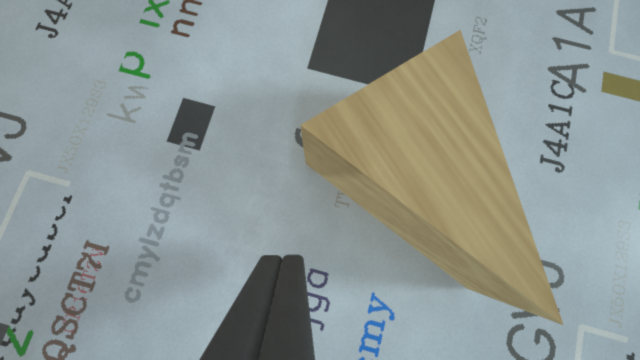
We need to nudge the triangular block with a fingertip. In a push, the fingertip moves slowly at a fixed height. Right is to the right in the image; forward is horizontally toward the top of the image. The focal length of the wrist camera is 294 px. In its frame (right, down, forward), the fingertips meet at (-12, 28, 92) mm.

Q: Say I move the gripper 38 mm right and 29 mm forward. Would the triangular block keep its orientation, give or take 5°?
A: Yes
